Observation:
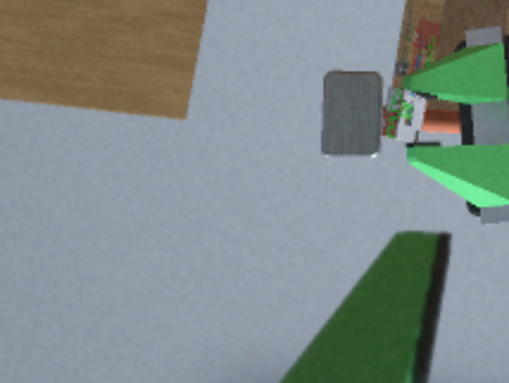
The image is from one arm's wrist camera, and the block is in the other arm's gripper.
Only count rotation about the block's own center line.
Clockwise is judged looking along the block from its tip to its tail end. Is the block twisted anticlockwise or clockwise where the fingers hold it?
Clockwise
